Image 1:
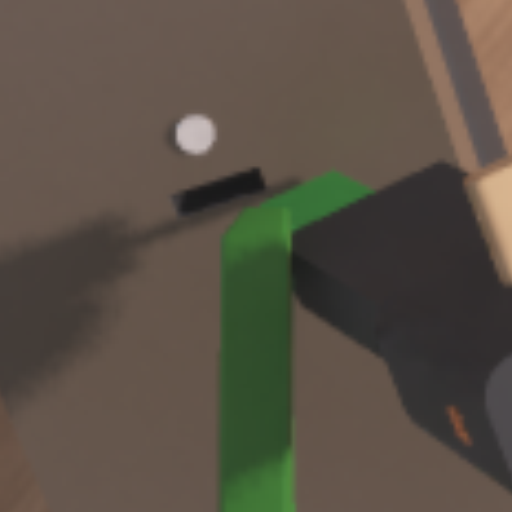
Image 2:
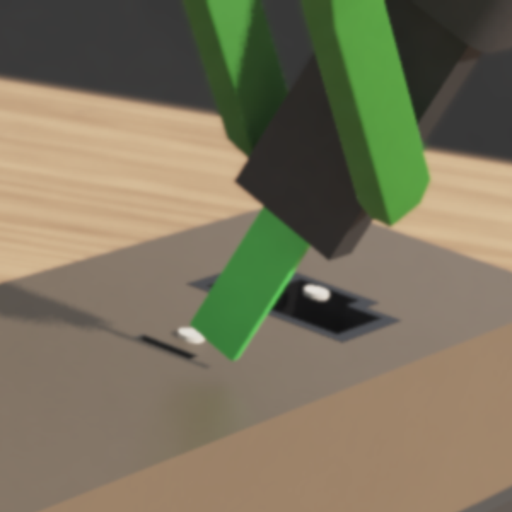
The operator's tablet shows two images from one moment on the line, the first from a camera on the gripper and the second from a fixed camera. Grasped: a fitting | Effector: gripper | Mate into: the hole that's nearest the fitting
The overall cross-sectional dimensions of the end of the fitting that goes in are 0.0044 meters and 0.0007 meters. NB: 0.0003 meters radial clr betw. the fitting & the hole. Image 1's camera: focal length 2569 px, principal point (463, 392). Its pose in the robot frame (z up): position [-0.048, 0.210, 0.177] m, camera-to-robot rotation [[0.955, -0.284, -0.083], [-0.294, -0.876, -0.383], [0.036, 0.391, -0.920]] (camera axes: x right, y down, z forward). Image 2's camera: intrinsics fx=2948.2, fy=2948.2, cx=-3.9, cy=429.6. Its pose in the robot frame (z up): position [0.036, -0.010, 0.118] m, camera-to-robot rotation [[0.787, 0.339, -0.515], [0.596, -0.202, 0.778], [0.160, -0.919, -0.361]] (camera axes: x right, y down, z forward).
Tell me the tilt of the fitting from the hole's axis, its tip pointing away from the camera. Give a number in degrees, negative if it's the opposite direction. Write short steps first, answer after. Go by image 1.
Tip at (298, 193)
20 mm back along its center line: (429, 263)
If it were straight, that would be at (287, 333)
The difference has a component of 75.8 px closer to the camera
At about 20.47 px/mm, that's 75.8 / 20.47 = 3.7 mm
Its tail end leans asin(3.7 / 20) = 11° that way, so its tip points farther from the camera
Final answer: 11
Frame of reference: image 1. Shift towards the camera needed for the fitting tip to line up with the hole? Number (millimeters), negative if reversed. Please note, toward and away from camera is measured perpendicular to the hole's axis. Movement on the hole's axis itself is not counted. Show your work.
Image 1: tip at (298, 193), hole at (218, 192)
Image 2: tip at (212, 342), hole at (165, 346)
Let g be the gap along the axis, d the offset away from image 1's camera, and s the offset to the right in image 1
s ≈ 4.2 mm
In image 1 it looks -0.7 mm out along the axis: 0.32 g + 0.95 d - 0.04 s = -0.7
In image 2 it looks 0.9 mm out along the axis: 0.95 g - 0.18 d - 0.27 s = 0.9
Solving: g = 1.9 mm, d = -1.2 mm
Final answer: -1.2
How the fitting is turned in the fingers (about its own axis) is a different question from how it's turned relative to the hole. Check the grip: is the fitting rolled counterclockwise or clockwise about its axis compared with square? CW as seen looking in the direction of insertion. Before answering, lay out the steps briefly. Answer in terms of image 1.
Across its tip, its midline runs from (260, 210) to (334, 175)
Square in the fingers, that would run from (257, 197) to (337, 189)
So it's rolled about 20° counterclockwise
Final answer: Counterclockwise
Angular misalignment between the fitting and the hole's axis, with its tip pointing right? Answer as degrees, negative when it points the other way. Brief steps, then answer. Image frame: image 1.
Tip at (298, 193)
20 mm back along its center line: (429, 263)
If it were straight, that would be at (287, 333)
The difference has a component of 131.9 px right
At about 21.87 px/mm, that's 131.9 / 21.87 = 6.0 mm
Its tail end leans asin(6.0 / 20) = 17° that way, so its tip points left
Final answer: -17
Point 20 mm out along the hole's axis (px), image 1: (196, 329)
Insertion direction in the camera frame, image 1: [-0.04, -0.39, 0.92]
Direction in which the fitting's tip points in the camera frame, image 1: [-0.36, -0.23, 0.90]
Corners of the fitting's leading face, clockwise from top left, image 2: (188, 324), (193, 323), (236, 360), (232, 362)
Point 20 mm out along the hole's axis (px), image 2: (215, 89)
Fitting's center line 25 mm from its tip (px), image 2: (387, 68)
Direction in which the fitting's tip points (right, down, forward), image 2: [-0.45, 0.75, 0.49]
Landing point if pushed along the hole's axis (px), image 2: (207, 367)
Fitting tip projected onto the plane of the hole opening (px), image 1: (298, 181)
